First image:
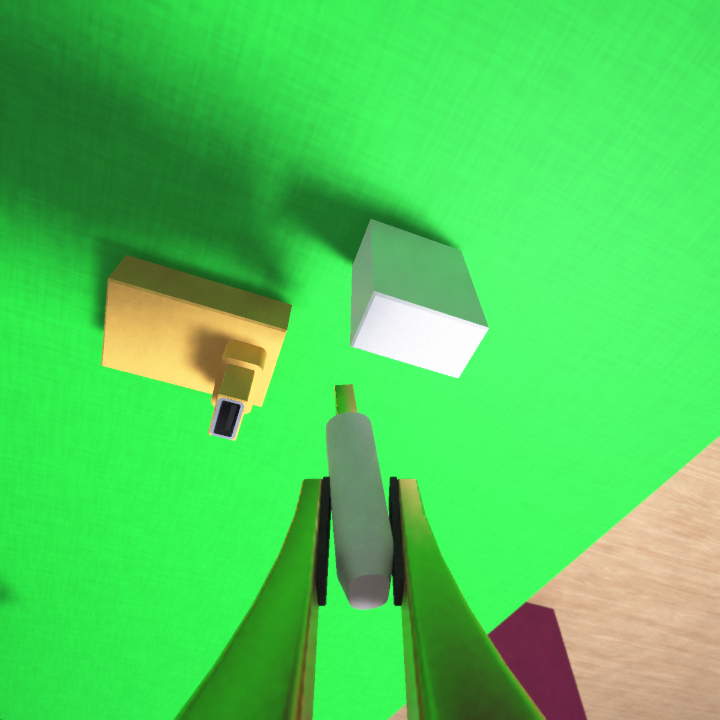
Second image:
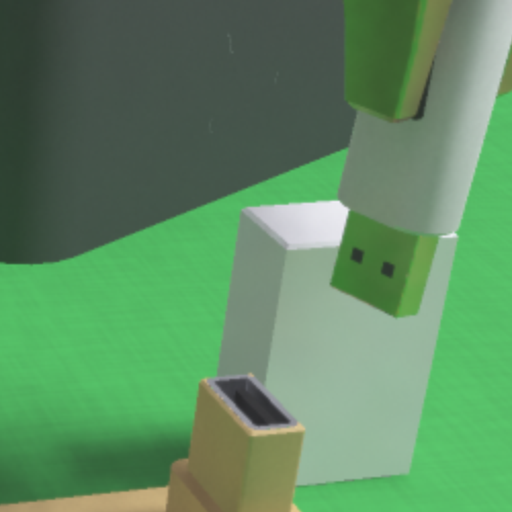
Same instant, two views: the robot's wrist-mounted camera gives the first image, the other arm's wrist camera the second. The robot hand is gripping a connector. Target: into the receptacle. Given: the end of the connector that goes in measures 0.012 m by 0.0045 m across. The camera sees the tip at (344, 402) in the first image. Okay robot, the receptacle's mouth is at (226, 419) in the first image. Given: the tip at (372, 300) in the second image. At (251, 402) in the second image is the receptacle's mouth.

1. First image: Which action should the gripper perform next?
Swing the connector's tail end 6° to the left, pivoting on its tip. Roll it 20° clockwise, as seen from its tail end. Shift the connector 0.028 m to the left and 0.015 m away from the viewer. Then push it straight in.
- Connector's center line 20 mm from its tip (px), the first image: (352, 464)
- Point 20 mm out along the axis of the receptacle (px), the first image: (209, 479)
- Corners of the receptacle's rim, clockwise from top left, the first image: (222, 399), (241, 404), (231, 437), (213, 432)
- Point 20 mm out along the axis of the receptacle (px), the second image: (275, 252)
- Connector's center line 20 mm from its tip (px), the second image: (411, 156)
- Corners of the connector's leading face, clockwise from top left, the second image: (328, 286), (350, 282), (418, 315), (396, 319)
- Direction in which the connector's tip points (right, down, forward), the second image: [-0.13, 0.89, 0.45]
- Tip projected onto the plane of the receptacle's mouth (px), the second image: (368, 321)
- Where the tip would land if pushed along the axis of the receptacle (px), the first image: (344, 394)
